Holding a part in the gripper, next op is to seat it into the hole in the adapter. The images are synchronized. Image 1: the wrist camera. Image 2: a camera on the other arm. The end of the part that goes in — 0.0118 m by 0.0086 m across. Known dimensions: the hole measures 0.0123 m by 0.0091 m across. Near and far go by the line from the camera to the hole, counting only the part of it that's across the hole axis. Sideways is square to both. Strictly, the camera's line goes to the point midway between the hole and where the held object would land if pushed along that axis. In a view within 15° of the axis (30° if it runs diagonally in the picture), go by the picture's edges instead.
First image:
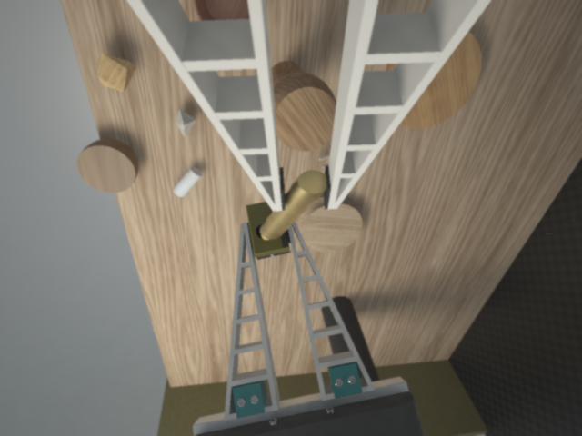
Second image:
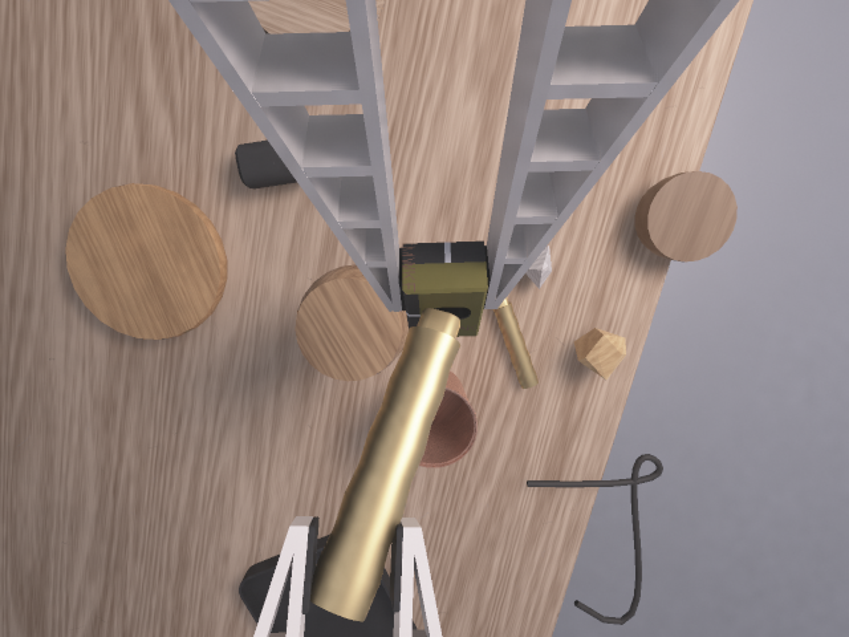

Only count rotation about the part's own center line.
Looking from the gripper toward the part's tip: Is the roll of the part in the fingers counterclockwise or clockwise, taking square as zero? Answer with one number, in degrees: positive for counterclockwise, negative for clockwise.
+14
